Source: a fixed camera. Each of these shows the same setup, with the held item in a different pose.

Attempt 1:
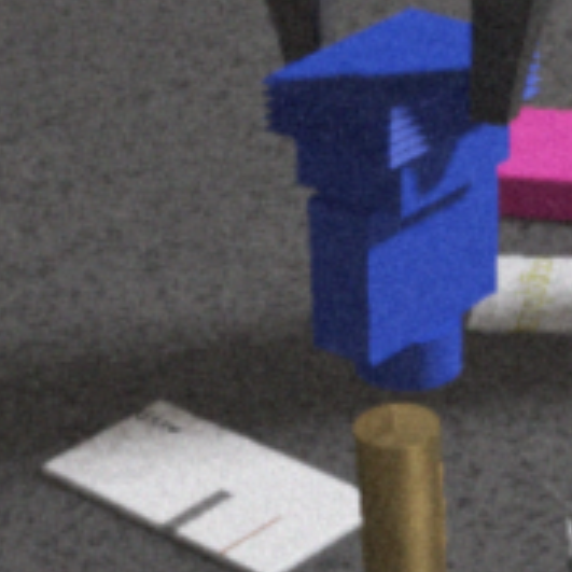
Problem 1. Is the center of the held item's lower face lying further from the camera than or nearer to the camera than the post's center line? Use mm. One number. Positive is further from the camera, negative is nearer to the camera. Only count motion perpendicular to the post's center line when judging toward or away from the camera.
4.7
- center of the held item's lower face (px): [407, 366]
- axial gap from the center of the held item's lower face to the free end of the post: 11.4 mm

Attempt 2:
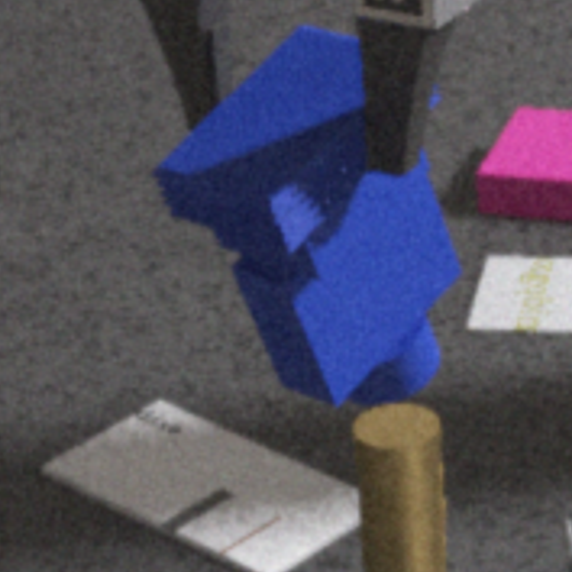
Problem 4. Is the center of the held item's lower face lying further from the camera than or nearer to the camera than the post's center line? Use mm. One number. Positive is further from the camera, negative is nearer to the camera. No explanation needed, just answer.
-1.9
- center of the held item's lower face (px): [387, 368]
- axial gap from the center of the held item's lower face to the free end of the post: 15.0 mm

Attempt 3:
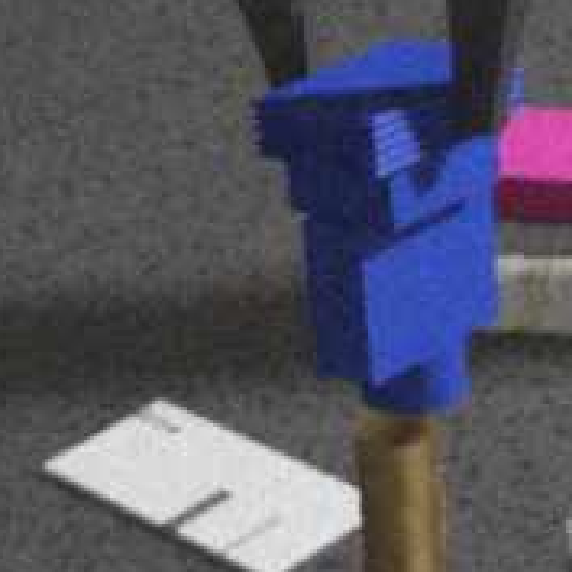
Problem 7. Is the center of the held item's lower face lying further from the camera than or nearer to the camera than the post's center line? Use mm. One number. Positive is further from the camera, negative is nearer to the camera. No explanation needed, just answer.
2.3
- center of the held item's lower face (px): [413, 394]
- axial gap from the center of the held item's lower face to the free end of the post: 6.1 mm

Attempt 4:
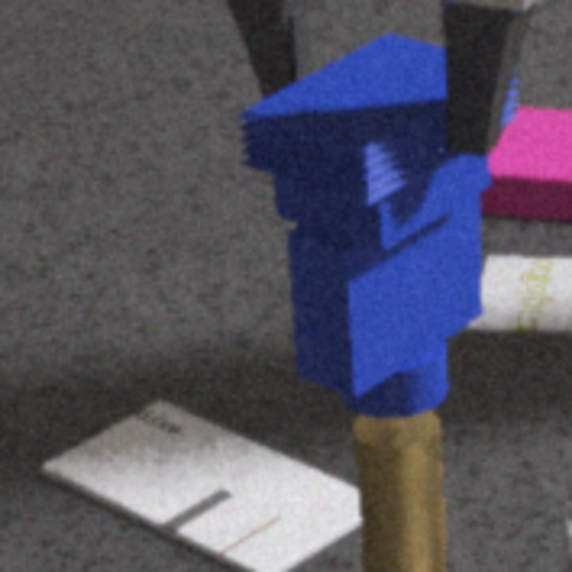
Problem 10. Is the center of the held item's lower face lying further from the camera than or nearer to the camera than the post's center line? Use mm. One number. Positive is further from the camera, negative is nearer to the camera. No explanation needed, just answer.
-0.3
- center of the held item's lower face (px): [393, 392]
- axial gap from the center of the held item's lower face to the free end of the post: 8.3 mm

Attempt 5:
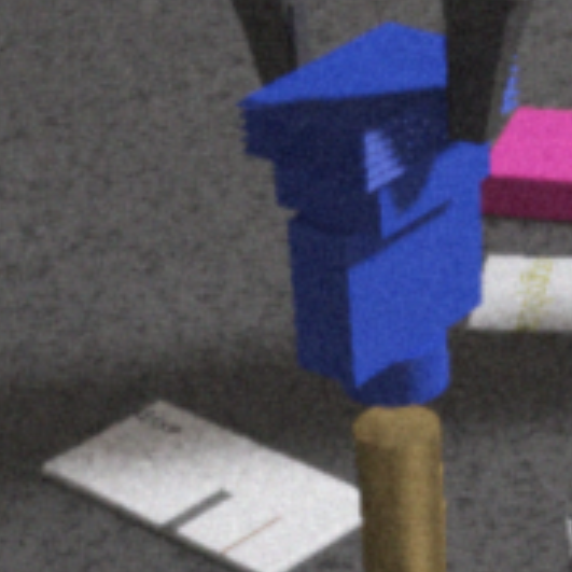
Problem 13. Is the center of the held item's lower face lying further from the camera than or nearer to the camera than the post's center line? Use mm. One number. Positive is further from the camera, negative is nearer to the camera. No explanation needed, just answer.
0.0
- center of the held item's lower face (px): [394, 382]
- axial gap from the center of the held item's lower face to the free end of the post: 10.6 mm

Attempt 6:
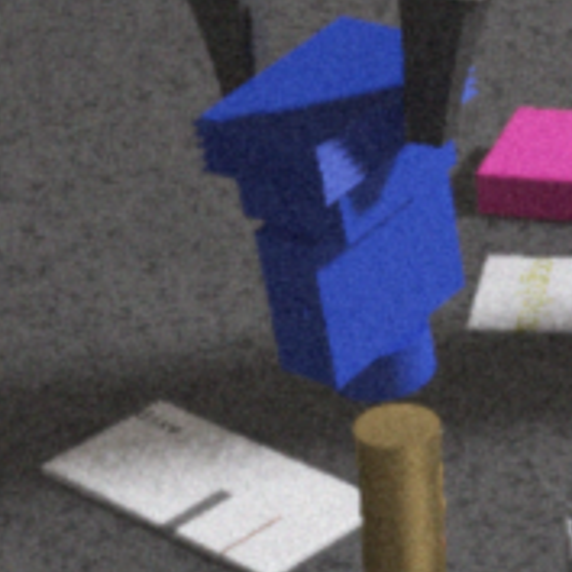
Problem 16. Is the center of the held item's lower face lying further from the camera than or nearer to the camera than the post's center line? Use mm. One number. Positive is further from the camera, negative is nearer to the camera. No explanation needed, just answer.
1.7
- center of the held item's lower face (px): [382, 371]
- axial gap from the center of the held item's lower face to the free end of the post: 12.2 mm

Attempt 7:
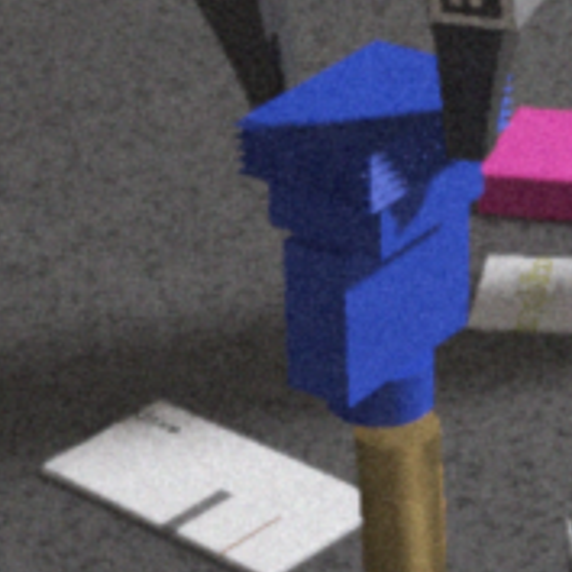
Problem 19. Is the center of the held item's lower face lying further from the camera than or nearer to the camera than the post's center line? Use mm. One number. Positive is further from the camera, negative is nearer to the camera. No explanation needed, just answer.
-4.2
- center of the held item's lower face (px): [380, 401]
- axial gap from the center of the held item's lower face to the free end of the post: 8.6 mm

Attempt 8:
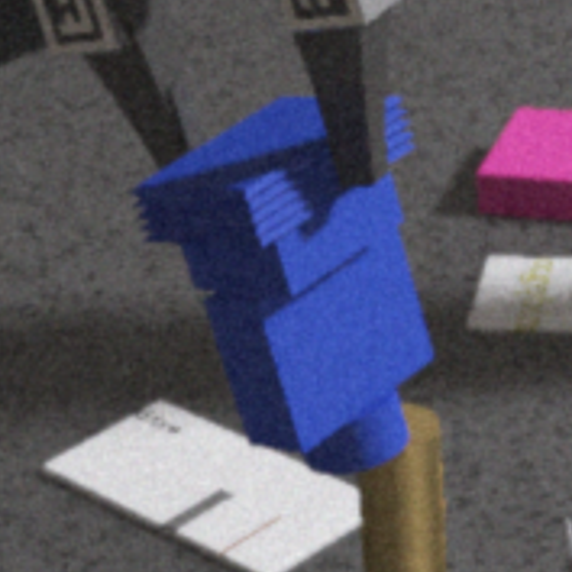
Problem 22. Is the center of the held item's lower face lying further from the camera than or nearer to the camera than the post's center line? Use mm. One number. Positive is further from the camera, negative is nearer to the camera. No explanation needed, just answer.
-13.9
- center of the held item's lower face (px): [357, 450]
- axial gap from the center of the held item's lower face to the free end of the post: 3.1 mm
